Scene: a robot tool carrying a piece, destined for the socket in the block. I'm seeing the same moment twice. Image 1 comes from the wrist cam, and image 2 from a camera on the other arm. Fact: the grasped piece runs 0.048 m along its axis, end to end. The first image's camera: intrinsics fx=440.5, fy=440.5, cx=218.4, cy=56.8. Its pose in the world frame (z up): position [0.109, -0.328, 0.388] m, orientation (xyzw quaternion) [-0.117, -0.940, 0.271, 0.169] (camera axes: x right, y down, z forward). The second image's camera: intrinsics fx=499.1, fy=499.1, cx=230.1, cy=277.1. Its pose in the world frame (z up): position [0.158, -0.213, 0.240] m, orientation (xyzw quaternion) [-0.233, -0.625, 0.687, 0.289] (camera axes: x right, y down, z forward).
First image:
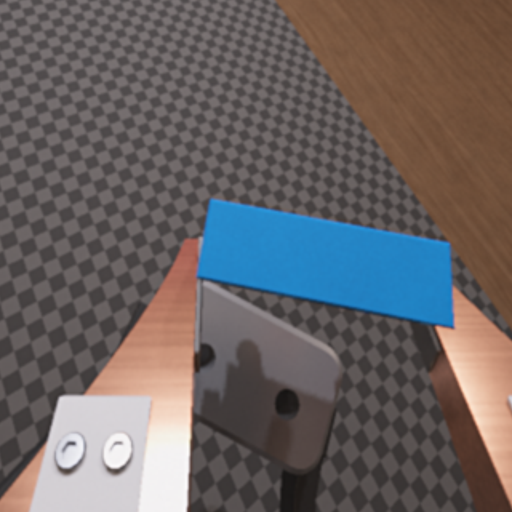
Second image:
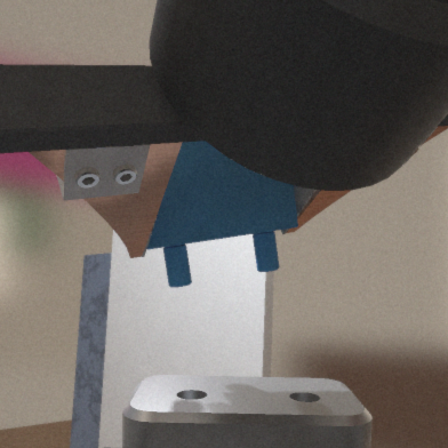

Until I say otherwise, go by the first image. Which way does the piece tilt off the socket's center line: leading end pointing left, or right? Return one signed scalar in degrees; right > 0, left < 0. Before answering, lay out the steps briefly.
Leading end at (289, 269)
30 mm back along its center line: (308, 264)
If it were straight, that would be at (329, 270)
The difference has a component of 20.2 px left
At about 4.13 px/mm, that's 20.2 / 4.13 = 4.9 mm
Its back end leans asin(4.9 / 30) = 9° that way, so its leading end points right
So: 9
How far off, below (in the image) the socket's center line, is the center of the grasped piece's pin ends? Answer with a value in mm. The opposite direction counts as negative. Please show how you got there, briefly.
Leading end at (289, 269), socket at (244, 380)
Gap along the axis ≈ 28.4 mm
Pushed straight in, it lands at (264, 268)
Its miss has a component of 111.8 px up in the image
Scale that way ≈ 3.5 px/mm
Offset = 111.8 / 3.5 = 31.9 mm
So: -31.9
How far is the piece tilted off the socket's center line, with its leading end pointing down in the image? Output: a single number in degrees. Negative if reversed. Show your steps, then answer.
Leading end at (289, 269)
30 mm back along its center line: (308, 264)
If it were straight, that would be at (329, 270)
The difference has a component of 6.3 px up in the image
At about 4.82 px/mm, that's 6.3 / 4.82 = 1.3 mm
Its back end leans asin(1.3 / 30) = 2° that way, so its leading end points down in the image
So: 2
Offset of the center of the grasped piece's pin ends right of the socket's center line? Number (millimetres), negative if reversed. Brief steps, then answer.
Leading end at (289, 269), socket at (244, 380)
Gap along the axis ≈ 28.4 mm
Pushed straight in, it lands at (264, 268)
Its miss has a component of 23.4 px right
Scale that way ≈ 2.94 px/mm
Offset = 23.4 / 2.94 = 8.0 mm
So: 8.0
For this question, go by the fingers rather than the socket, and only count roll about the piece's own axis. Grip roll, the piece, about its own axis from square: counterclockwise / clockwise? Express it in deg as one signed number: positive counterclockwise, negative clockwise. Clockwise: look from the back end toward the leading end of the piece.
-10
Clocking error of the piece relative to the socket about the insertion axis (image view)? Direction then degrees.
CCW 15 deg
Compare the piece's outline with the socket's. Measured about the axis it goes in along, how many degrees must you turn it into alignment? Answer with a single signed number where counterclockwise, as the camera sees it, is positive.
-15 degrees
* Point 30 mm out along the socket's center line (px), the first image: (270, 409)
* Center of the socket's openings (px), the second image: (248, 395)
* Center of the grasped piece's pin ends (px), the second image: (225, 278)
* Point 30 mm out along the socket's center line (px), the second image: (251, 282)
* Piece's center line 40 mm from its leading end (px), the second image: (207, 152)
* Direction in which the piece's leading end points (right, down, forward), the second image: [0.14, 0.98, 0.11]
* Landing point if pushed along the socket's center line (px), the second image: (223, 364)
